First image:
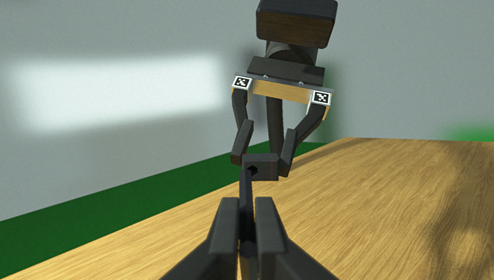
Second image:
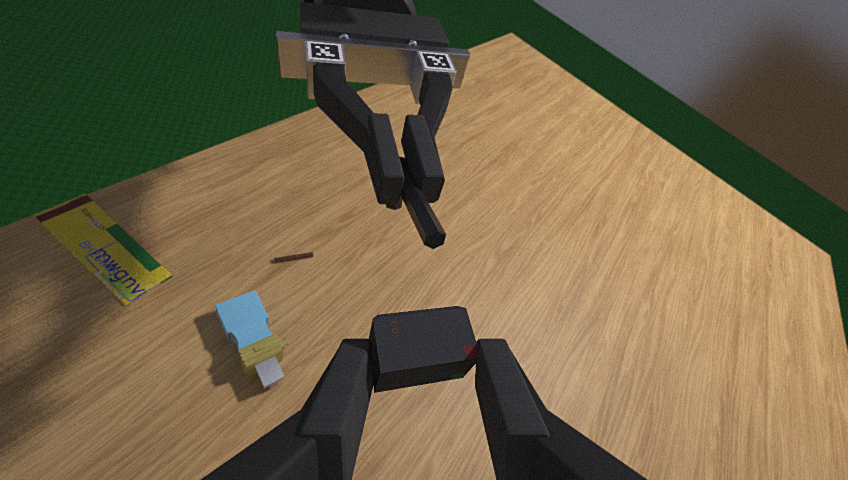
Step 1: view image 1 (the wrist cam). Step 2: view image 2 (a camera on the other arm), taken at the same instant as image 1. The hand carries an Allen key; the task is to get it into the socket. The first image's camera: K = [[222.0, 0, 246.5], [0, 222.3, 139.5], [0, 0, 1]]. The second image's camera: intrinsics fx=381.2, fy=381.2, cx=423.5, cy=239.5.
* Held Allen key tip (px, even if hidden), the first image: (245, 173)
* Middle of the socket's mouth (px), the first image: (252, 171)
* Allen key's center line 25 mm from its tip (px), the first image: (246, 204)
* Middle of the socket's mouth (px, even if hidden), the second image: (432, 318)
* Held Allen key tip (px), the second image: (435, 240)
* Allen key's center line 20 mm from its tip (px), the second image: (418, 207)
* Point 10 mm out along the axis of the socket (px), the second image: (425, 288)
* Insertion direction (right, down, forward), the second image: [0.21, 0.80, -0.56]
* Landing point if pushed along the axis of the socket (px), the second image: (454, 306)
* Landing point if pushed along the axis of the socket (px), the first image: (245, 161)
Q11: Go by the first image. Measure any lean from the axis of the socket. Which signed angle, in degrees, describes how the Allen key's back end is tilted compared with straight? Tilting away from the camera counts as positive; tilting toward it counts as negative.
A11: +18°
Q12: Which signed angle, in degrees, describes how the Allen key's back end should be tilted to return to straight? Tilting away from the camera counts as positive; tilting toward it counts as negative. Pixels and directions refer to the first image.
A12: -18°
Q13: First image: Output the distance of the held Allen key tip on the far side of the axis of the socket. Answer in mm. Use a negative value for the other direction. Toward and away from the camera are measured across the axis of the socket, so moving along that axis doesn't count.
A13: -6.8
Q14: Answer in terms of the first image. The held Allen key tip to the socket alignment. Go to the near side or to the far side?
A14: Far side
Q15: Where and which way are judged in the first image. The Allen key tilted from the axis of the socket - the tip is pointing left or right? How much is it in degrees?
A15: 1° left
